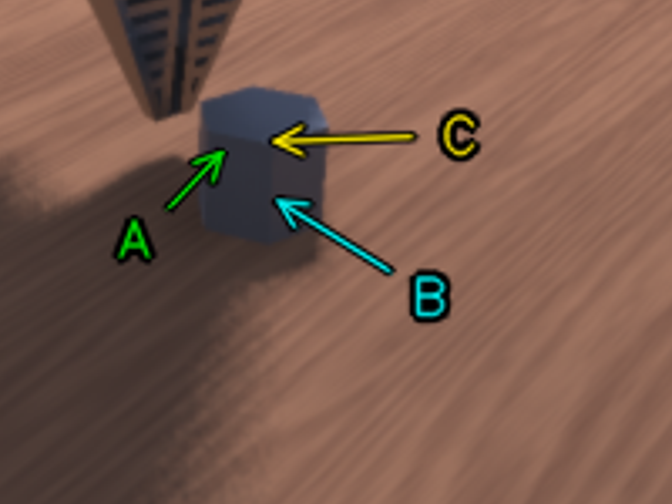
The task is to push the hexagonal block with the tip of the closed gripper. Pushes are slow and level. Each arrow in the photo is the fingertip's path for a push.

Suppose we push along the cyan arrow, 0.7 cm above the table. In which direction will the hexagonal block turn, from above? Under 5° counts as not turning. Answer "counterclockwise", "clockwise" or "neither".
neither
